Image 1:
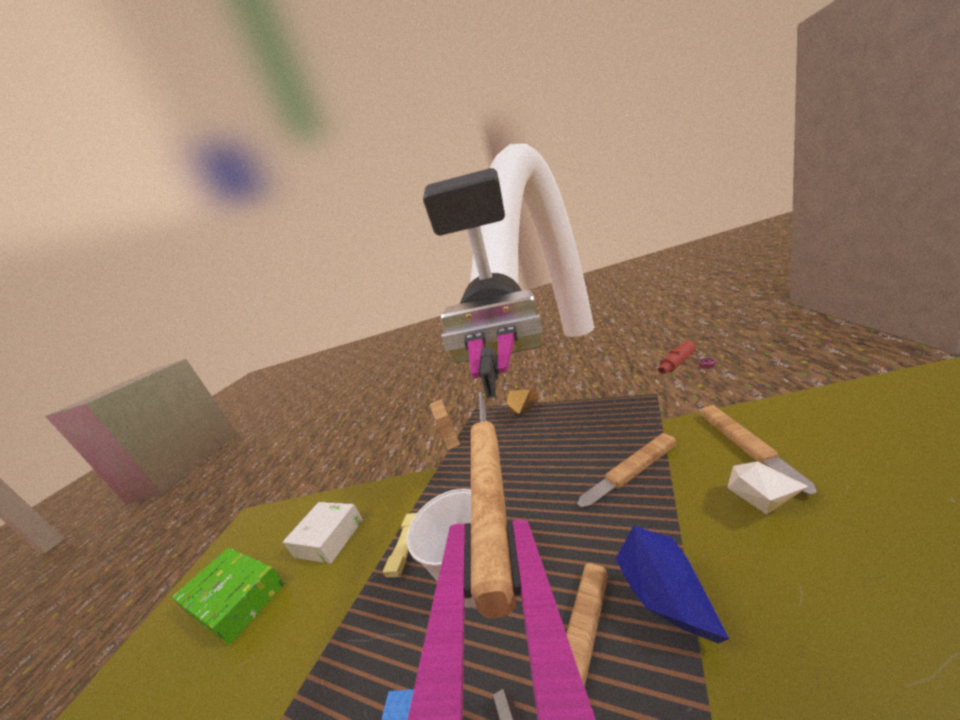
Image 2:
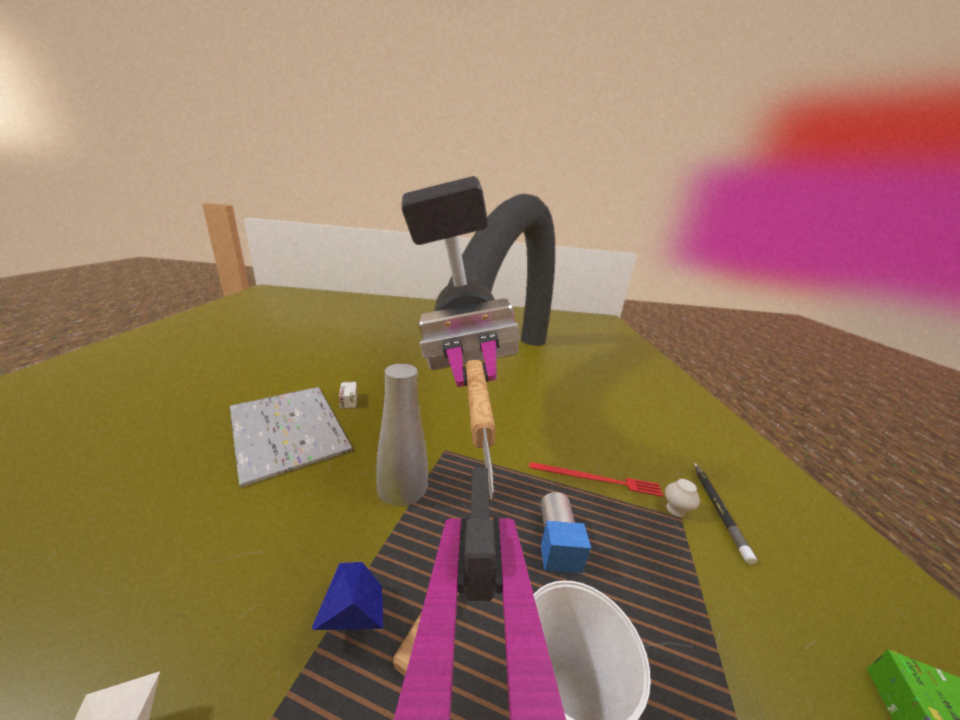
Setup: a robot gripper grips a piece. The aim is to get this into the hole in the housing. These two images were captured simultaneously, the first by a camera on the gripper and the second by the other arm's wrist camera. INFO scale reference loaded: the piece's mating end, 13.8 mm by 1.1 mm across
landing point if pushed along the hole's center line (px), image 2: (492, 497)
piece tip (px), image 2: (492, 496)
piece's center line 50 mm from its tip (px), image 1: (484, 443)
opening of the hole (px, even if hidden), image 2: (479, 485)
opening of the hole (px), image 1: (488, 385)
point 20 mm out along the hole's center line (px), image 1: (487, 401)
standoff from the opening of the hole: 0.2 mm
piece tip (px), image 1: (482, 395)
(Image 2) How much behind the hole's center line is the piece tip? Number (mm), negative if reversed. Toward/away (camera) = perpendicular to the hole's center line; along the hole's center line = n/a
6.6
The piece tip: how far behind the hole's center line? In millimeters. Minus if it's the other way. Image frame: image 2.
6.6
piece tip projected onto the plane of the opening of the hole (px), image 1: (482, 395)
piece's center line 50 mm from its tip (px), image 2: (482, 428)
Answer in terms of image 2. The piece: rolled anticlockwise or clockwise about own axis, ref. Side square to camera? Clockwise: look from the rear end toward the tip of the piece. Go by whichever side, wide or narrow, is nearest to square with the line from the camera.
anticlockwise
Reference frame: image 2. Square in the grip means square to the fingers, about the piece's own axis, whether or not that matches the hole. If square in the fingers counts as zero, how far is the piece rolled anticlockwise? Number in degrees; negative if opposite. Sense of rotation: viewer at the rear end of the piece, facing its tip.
10
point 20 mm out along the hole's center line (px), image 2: (479, 454)
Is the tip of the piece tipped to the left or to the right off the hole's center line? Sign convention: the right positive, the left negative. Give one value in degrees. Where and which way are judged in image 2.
4
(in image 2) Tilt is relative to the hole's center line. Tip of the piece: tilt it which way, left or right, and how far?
4° to the left
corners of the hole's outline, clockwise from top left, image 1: (483, 375), (487, 374), (492, 395), (488, 395)
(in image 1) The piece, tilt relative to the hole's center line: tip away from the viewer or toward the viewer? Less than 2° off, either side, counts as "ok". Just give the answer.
ok
